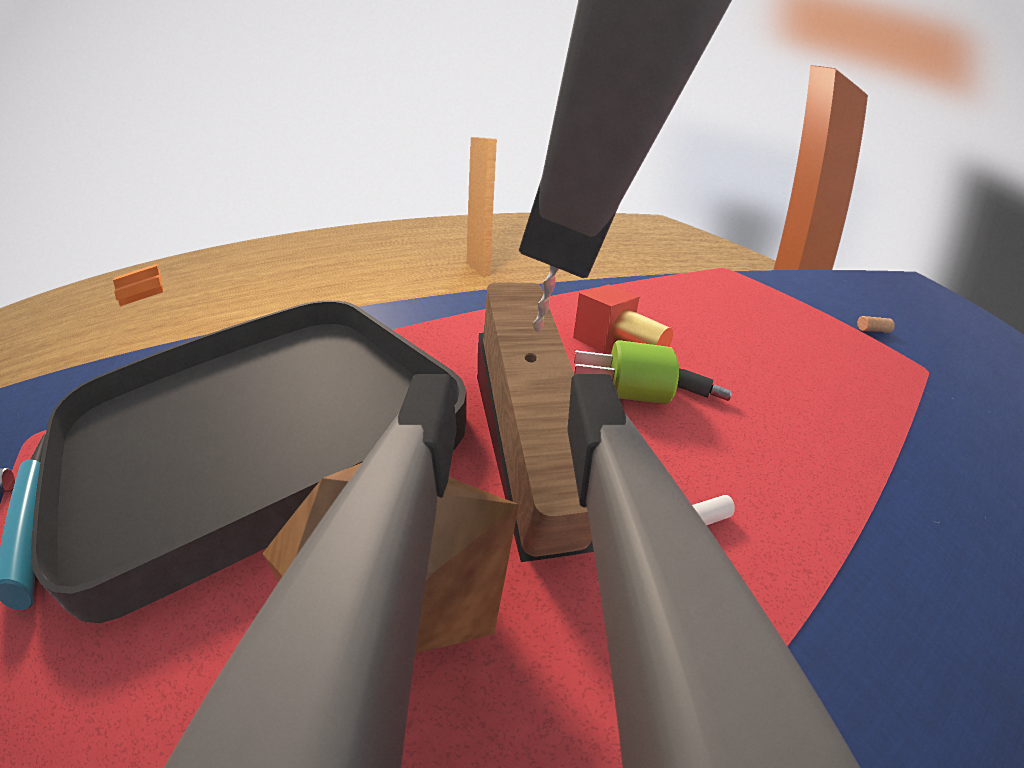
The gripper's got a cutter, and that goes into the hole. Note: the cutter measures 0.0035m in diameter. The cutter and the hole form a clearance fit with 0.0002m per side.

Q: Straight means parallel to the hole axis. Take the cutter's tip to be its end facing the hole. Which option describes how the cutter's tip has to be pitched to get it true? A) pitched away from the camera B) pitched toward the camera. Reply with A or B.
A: B
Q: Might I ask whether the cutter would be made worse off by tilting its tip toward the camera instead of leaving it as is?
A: No
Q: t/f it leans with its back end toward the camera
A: true
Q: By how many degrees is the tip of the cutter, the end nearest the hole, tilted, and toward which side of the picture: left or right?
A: 3° to the left
